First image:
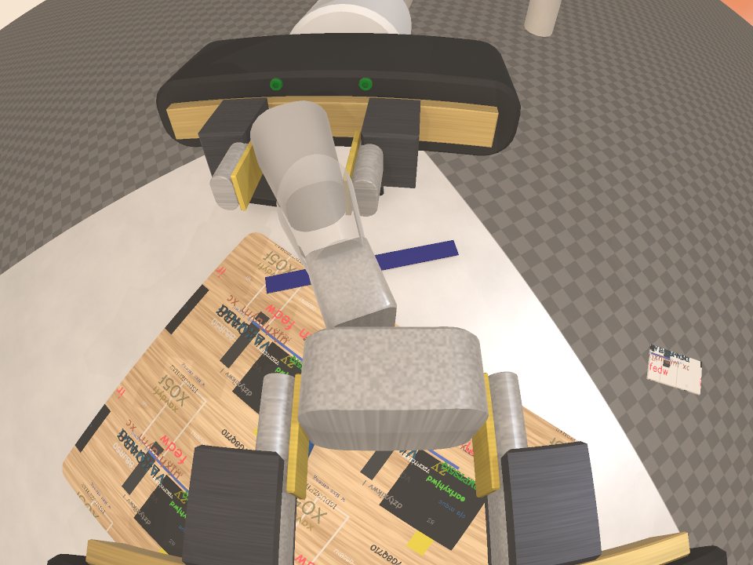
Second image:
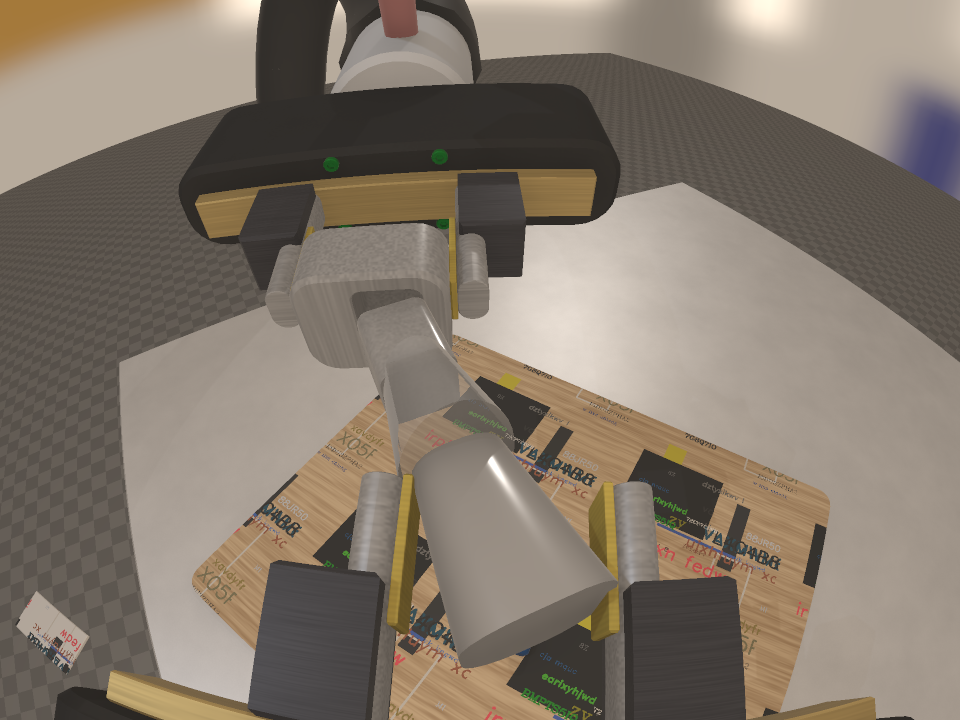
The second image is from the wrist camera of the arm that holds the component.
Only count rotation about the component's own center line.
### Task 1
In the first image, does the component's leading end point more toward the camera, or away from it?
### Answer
toward
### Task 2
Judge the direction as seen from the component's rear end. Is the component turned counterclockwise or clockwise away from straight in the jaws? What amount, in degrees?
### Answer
counterclockwise, 1.7 degrees
